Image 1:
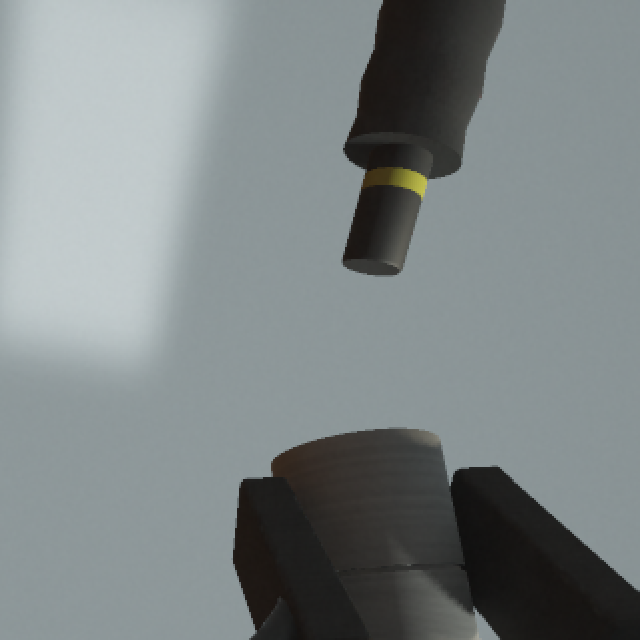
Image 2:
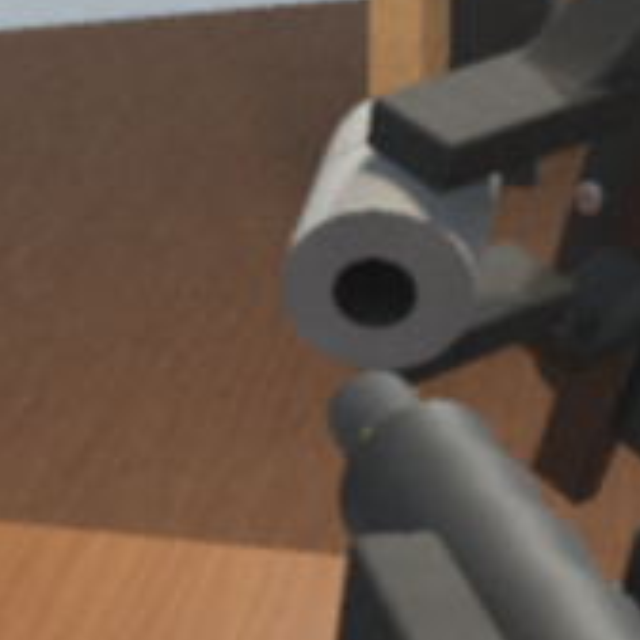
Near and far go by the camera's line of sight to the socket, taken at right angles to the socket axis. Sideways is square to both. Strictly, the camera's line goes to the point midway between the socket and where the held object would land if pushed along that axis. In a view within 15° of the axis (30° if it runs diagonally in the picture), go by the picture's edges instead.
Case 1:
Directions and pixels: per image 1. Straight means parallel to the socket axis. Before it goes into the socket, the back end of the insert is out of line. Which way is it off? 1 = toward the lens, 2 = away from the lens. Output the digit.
1
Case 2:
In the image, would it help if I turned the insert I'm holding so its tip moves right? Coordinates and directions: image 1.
Yes
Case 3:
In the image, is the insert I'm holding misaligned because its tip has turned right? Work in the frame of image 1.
No
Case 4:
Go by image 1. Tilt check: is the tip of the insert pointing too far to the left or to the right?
left
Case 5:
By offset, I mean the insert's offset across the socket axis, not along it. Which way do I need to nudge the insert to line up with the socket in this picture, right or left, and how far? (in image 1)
Left, 7.0 mm
